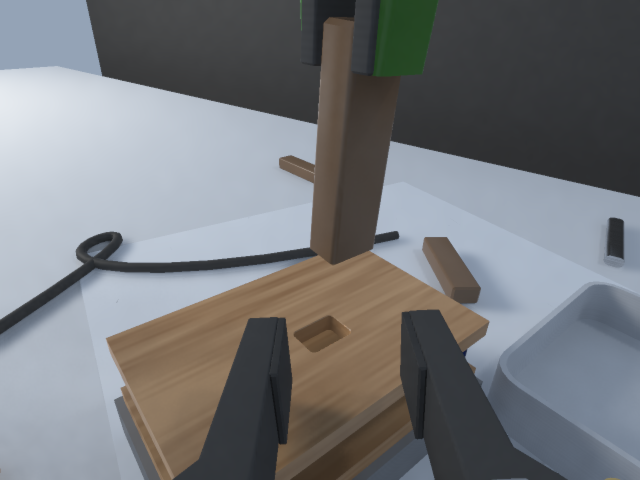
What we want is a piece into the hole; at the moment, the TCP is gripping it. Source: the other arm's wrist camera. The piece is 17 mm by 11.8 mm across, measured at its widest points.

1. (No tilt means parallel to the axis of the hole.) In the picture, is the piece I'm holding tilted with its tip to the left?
Yes
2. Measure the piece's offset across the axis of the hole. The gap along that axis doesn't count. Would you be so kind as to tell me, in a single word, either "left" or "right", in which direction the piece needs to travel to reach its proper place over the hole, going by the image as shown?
left
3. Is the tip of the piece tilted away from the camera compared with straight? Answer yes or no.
yes
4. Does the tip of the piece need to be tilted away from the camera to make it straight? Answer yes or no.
no
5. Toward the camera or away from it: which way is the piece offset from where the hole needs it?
Toward
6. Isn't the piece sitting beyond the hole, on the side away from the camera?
No
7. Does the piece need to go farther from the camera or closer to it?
Farther from the camera, by 2.2 mm.
